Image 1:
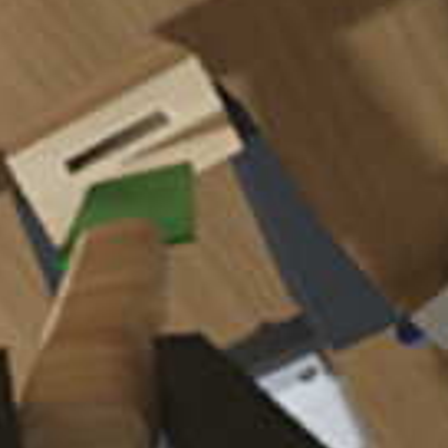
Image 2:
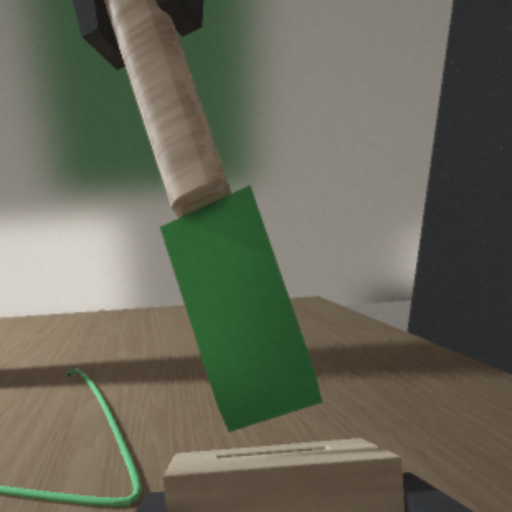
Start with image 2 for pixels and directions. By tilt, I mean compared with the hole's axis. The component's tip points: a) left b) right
b
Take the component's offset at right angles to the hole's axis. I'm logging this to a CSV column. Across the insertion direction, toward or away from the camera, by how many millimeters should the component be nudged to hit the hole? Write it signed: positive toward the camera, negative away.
-7
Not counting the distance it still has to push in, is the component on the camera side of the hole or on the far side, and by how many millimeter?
On the camera side, 7 mm.
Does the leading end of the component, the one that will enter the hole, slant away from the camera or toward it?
toward
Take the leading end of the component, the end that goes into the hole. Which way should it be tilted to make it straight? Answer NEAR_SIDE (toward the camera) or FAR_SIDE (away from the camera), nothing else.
FAR_SIDE
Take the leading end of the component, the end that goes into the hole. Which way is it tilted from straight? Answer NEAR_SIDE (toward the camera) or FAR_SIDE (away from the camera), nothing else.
NEAR_SIDE
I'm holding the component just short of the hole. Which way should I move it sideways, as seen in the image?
Left.
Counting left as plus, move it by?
1 mm
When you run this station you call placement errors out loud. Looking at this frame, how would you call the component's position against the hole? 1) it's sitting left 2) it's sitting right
2
